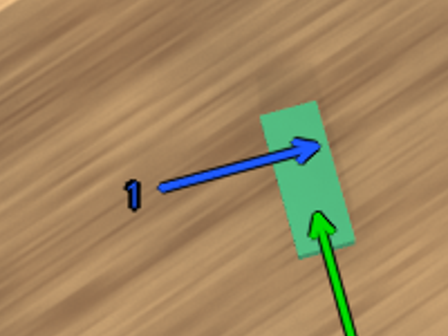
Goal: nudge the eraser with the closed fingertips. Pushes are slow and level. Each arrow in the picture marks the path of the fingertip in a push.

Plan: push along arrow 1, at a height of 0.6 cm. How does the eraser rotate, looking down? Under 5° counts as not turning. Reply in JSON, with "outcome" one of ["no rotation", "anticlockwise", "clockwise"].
{"outcome": "clockwise"}
